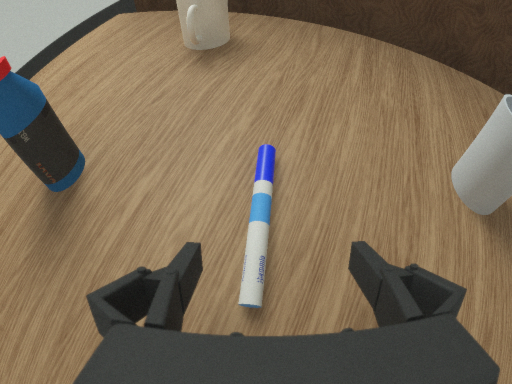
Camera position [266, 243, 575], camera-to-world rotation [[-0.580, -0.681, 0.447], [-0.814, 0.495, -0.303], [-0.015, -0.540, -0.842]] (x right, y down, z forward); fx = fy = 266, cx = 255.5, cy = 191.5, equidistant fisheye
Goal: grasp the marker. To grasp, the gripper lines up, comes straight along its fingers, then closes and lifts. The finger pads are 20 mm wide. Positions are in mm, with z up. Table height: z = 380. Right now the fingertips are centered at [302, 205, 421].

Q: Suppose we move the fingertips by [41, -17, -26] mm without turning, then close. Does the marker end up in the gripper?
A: Yes.

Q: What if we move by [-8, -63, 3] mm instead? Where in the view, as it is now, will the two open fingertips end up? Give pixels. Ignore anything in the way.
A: [290, 210] and [414, 208]

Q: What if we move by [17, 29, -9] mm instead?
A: [156, 263] and [296, 267]

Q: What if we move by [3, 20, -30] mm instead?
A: [185, 281] and [315, 282]
